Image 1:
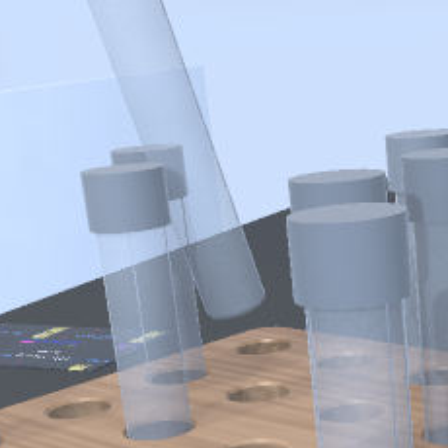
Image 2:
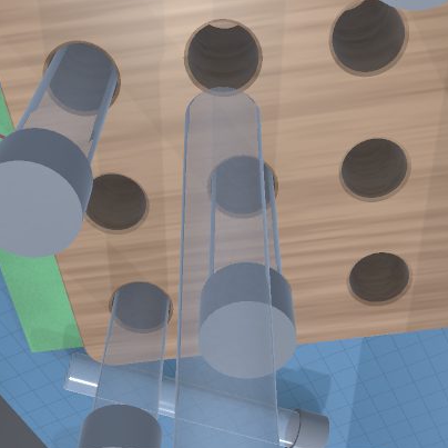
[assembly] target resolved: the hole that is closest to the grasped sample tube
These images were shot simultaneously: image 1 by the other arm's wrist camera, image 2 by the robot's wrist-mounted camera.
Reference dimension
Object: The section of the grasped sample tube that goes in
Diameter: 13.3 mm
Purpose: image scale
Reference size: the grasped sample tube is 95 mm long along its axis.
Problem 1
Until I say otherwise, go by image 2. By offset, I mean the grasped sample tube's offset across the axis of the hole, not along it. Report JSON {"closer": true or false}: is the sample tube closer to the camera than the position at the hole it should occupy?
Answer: {"closer": false}
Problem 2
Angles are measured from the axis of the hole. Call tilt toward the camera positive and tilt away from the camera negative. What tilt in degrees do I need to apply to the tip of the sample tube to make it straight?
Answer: -16°
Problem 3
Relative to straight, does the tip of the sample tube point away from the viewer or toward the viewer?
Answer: toward
